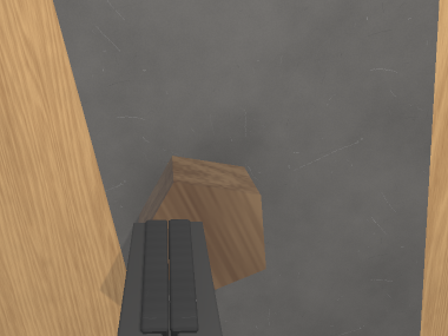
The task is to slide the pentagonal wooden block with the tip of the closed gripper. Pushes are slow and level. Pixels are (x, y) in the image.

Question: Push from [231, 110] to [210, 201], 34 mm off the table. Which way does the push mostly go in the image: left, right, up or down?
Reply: down

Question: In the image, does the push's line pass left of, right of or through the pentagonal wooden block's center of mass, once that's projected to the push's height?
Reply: Through it

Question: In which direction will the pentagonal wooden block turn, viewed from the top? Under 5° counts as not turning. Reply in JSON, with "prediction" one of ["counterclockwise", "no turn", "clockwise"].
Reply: {"prediction": "no turn"}
